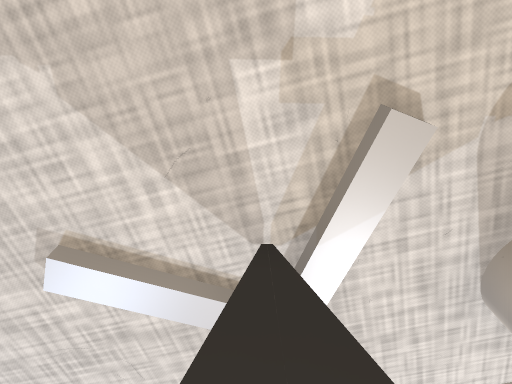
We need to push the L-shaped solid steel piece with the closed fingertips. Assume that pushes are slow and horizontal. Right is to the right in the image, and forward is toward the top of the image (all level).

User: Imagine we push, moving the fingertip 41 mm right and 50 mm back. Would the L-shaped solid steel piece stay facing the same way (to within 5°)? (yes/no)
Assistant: no

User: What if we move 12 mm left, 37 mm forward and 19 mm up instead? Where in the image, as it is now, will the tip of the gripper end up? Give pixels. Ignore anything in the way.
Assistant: [241, 206]

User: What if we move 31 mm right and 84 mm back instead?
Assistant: [313, 360]
